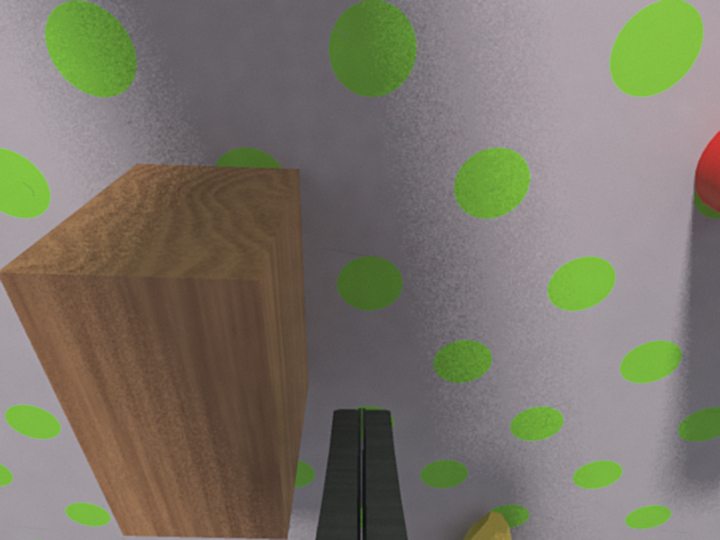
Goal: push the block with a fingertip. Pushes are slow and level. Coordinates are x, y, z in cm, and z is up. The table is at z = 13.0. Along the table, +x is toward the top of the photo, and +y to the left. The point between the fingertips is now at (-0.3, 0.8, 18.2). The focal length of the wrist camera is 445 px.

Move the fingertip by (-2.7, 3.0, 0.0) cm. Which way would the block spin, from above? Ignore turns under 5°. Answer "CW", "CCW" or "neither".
CW
